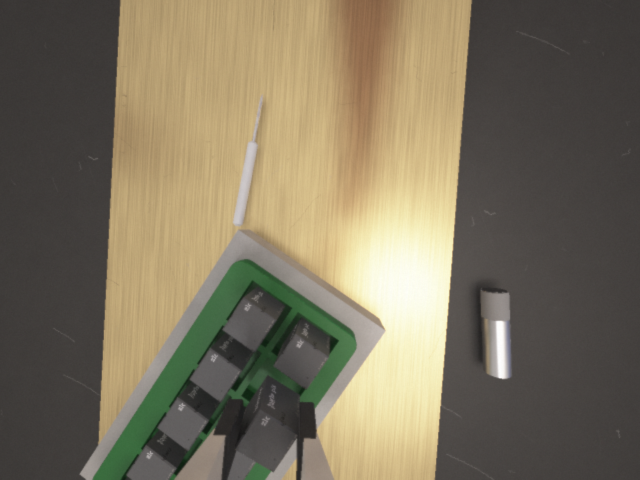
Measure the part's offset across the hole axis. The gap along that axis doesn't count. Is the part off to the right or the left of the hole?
It's off to the right.

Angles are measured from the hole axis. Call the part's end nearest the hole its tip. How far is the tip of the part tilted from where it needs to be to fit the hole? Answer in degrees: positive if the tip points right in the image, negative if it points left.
-7°

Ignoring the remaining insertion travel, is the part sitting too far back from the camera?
No.

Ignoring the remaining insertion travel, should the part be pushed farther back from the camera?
Yes.

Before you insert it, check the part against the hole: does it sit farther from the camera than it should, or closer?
Closer

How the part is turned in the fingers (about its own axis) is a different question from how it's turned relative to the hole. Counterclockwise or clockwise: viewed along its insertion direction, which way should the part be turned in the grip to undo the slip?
It should be turned counterclockwise in the grip.

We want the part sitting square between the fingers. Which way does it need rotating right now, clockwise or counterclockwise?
It needs rotating counterclockwise, by 29°.
